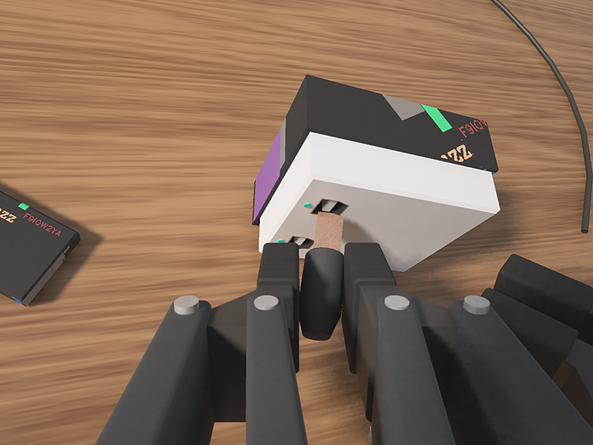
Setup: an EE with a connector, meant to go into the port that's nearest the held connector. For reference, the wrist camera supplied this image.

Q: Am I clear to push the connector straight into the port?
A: No. Swing the connector's tail end 8° right and 5° to the far side, pivoting on its tip. Turn it 19° clockwise, as seen from its tail end. Move the connector 3 mm to the near side. Then guide it straight in.
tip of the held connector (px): (330, 220)
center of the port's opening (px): (330, 208)
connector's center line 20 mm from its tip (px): (322, 283)
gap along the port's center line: 2 mm
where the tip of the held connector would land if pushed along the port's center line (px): (329, 213)
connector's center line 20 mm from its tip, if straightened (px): (332, 286)
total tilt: 9°
